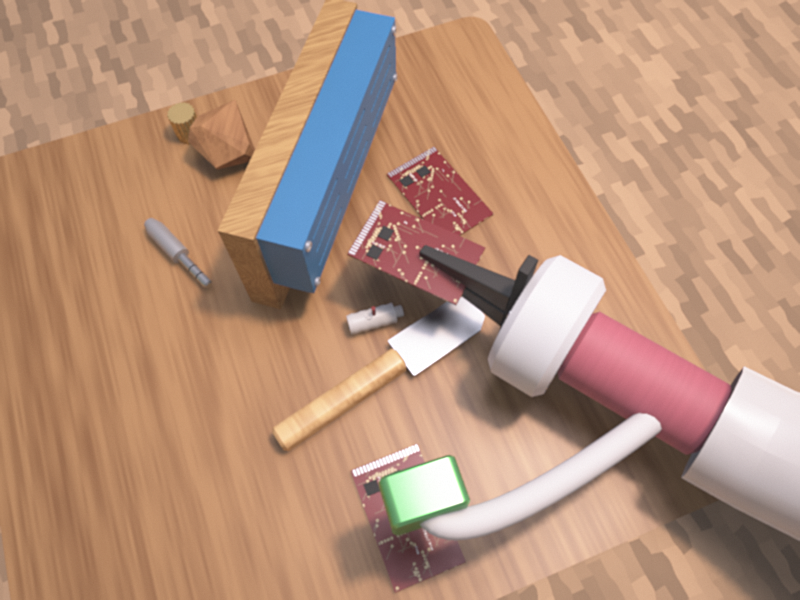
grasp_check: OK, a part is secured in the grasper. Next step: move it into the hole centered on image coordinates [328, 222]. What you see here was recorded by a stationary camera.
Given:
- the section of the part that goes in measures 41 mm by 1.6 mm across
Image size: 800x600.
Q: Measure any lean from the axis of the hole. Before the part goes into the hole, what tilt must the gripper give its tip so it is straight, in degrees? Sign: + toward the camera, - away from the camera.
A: +2°
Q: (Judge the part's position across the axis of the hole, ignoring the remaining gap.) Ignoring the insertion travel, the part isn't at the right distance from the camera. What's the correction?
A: Bring it closer to the camera.
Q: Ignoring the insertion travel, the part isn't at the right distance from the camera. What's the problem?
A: It's too far from the camera.
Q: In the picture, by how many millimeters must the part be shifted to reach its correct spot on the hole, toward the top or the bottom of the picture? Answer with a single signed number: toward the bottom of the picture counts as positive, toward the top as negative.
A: +2.2 mm
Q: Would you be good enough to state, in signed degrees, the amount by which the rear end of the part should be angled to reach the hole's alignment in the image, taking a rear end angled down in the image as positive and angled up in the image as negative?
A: -10°
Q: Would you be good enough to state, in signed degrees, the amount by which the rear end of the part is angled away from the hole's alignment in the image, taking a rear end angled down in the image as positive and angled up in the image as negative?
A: +10°
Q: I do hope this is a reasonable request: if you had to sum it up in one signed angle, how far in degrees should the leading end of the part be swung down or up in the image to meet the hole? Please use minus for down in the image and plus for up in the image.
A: -10°
